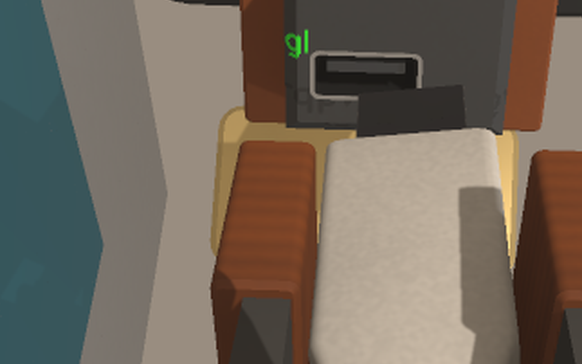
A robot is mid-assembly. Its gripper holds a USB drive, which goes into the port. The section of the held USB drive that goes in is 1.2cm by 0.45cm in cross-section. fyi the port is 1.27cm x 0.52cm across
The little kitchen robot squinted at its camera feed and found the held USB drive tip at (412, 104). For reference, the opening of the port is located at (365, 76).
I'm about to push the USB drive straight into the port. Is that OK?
Not yet. Swing the USB drive's tail end 10° towards the camera, pivoting on its leading end. Twist it 8° clockwise, as seen from its tail end. Move the USB drive 5 mm left. Then push it straight in.
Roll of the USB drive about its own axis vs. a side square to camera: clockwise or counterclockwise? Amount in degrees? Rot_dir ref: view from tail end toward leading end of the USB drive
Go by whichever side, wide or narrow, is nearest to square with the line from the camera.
Counterclockwise, 4°
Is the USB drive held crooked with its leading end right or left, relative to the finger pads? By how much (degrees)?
0°
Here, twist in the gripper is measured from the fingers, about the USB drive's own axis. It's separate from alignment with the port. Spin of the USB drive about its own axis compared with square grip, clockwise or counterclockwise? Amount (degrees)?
Counterclockwise, 8°
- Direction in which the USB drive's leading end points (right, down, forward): [0.02, -0.69, 0.72]
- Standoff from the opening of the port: 9 mm
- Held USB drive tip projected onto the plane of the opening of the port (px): (410, 73)
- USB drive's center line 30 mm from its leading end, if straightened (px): (418, 238)
